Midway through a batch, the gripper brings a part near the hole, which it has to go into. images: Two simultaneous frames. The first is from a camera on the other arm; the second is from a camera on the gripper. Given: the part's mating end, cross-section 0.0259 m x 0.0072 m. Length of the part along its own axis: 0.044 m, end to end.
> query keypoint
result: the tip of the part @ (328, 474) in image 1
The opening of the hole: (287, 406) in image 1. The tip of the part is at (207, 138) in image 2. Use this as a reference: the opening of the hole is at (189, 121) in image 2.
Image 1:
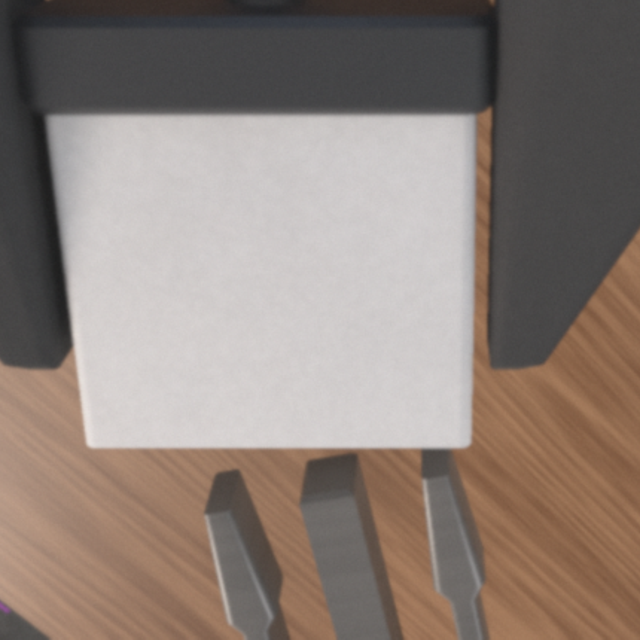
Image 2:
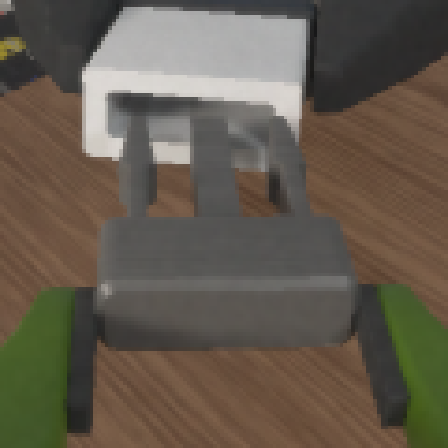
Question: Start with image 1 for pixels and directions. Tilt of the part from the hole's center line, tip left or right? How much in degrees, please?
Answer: Left, 11 degrees
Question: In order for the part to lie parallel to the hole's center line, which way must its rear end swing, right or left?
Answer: Left
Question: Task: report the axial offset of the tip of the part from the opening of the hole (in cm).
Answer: 0.69 cm
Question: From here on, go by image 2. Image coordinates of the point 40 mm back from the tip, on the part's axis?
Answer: (226, 299)
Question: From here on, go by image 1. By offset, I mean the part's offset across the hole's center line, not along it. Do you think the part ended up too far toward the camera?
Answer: Yes
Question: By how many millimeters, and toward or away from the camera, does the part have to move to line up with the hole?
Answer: 1.1 mm away from the camera.
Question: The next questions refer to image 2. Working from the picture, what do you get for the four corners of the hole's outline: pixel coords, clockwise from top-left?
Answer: (105, 90), (277, 104), (274, 151), (105, 137)
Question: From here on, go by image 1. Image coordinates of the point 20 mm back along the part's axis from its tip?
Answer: (370, 636)
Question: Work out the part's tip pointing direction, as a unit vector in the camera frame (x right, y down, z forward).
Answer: [-0.19, -0.90, -0.40]
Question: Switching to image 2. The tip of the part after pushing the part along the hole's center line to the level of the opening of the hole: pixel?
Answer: (213, 119)
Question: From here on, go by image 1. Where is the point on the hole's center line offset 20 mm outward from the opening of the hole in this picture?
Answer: (296, 582)
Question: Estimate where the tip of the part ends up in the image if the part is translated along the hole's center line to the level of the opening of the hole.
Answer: (325, 409)
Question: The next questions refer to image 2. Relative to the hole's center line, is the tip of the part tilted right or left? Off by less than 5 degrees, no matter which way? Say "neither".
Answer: Left
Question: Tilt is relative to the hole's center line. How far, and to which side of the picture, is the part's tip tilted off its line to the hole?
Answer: 11° to the left
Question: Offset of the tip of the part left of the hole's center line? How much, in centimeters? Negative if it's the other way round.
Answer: -0.34
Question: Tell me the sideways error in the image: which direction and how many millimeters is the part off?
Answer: Right, 3.4 mm
